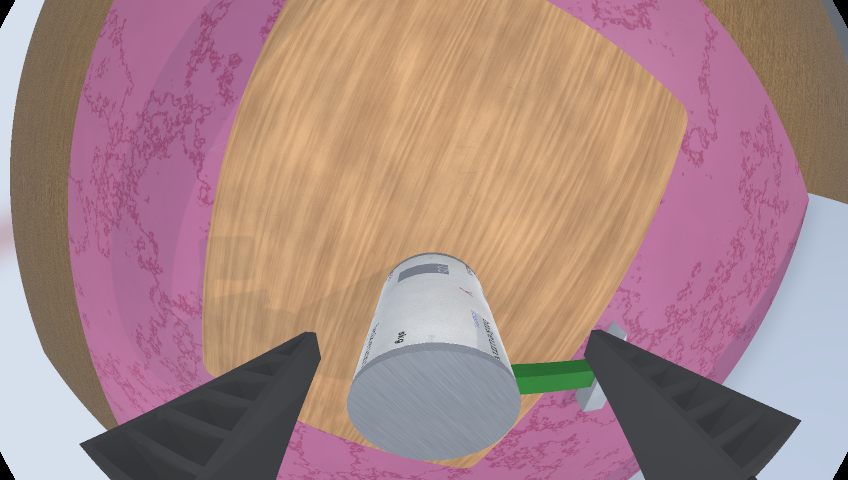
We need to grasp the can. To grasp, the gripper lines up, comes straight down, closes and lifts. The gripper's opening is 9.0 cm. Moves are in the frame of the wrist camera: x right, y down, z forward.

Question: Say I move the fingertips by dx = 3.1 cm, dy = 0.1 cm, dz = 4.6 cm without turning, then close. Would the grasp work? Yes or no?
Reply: No

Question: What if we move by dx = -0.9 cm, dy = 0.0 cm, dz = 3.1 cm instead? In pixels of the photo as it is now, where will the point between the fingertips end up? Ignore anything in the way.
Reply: [428, 324]

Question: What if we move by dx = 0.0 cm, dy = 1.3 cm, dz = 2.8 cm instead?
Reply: [450, 355]

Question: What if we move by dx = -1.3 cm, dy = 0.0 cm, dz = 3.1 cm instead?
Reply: [419, 324]

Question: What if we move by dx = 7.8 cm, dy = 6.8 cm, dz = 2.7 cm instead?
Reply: [592, 434]
